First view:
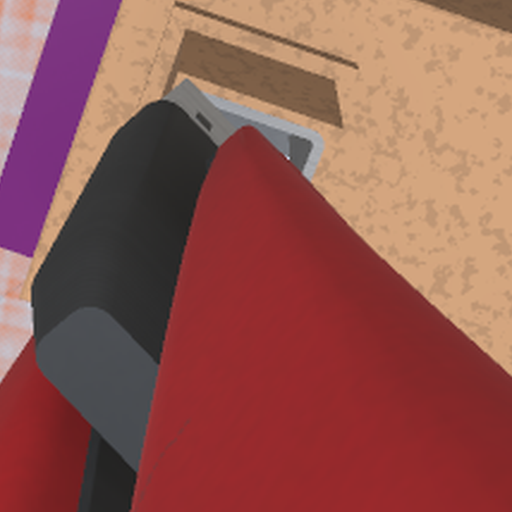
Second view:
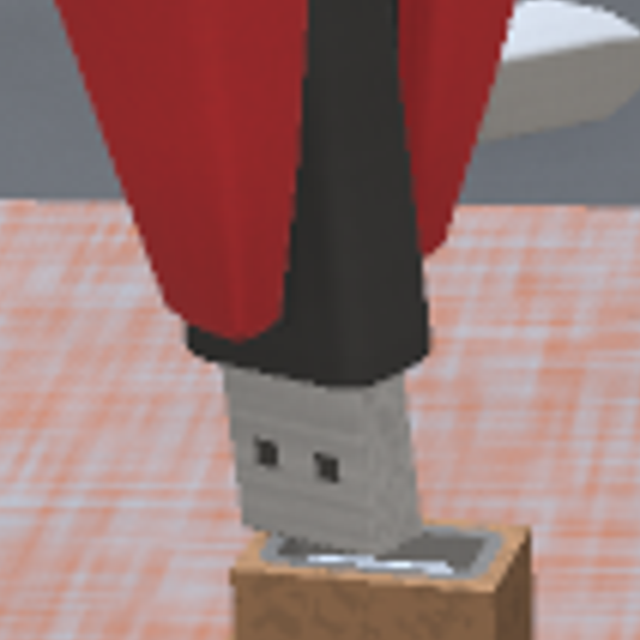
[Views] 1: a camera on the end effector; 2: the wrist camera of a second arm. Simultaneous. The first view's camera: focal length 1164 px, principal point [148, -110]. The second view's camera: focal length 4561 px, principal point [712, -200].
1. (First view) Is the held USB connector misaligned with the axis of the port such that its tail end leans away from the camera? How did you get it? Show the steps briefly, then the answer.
Tip at [213, 135]
30 mm back along its center line: [165, 283]
If it were straight, that would be at [199, 306]
The difference has a component of 19.3 px toward the camera
At about 12.42 px/mm, that's 19.3 / 12.42 = 1.6 mm
Its tail end leans asin(1.6 / 30) = 3° that way, so its tip points away from the camera
Final answer: no

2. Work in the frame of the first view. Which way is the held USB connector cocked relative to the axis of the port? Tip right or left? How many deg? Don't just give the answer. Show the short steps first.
Tip at [213, 135]
30 mm back along its center line: [165, 283]
If it were straight, that would be at [199, 306]
The difference has a component of 34.7 px left
At about 13.82 px/mm, that's 34.7 / 13.82 = 2.5 mm
Its tail end leans asin(2.5 / 30) = 5° that way, so its tip points right
Final answer: 5 degrees right

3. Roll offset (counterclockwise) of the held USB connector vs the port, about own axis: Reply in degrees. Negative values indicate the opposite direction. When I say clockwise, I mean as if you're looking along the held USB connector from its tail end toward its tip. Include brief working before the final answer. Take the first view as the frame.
Across its tip, its midline runs from [170, 90] to [255, 179]
Matched to the port, that would run from [155, 112] to [271, 157]
So it's rolled about 27° clockwise
Final answer: -27

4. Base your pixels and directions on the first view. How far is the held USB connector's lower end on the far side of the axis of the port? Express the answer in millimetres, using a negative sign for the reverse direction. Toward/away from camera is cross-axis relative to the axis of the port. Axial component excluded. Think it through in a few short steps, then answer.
The first view: tip at [213, 135], port at [244, 143]
The second view: tip at [332, 532], port at [382, 547]
Let g be the gap along the axis, d the offset away from the first view's camera, and s the offset to the right in the first view
s ≈ -3.1 mm
In the first view it looks -0.6 mm out along the axis: 0.41 g + 0.91 d + 0.03 s = -0.6
In the second view it looks 1.1 mm out along the axis: 0.9 g - 0.43 d = 1.1
Solving: g = 0.8 mm, d = -0.9 mm
Final answer: -0.9
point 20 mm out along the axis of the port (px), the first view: [243, 246]
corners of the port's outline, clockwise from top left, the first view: [192, 98], [314, 141], [296, 186], [175, 144]
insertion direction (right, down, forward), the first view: [0.09, -0.21, 0.97]
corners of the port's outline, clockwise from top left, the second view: [298, 521], [489, 538], [468, 573], [274, 556]
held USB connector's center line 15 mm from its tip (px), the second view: [303, 309]
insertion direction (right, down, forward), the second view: [0.01, 0.96, 0.28]
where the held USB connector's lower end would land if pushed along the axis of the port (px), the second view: [333, 543]
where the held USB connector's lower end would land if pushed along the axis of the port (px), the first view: [213, 132]

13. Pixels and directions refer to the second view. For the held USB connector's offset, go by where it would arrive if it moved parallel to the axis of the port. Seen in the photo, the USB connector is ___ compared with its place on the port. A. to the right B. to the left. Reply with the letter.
B

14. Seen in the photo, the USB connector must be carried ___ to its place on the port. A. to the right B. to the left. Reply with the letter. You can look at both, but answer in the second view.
A
